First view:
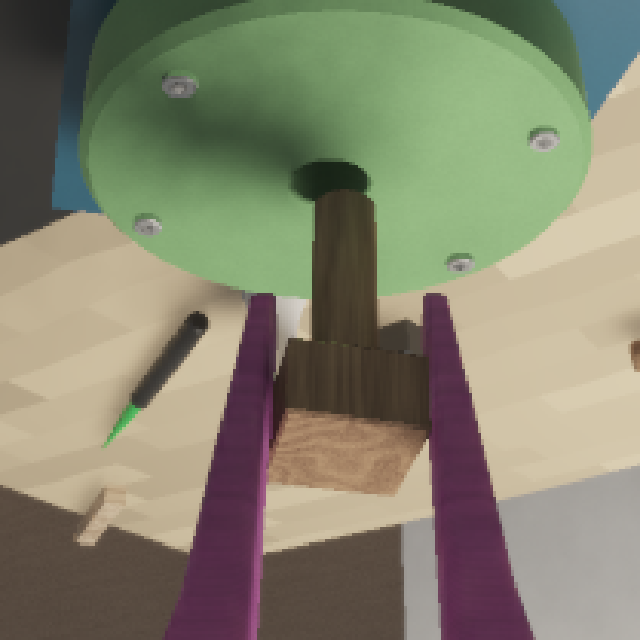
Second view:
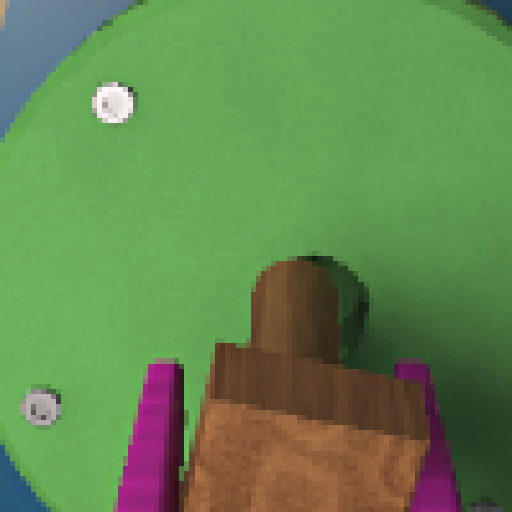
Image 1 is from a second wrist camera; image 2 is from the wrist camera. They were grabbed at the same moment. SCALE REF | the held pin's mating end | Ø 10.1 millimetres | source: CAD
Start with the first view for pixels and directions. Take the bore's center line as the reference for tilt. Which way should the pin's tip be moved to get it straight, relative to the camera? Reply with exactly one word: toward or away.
toward
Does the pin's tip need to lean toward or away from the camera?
It needs to lean toward the camera.
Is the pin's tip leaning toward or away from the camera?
It's leaning away from the camera.
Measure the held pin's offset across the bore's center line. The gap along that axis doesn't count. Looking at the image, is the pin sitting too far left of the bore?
No
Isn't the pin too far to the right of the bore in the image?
Yes
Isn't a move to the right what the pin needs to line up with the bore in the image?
No
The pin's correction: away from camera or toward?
Toward the camera.
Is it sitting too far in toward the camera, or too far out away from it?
Too far out away from it
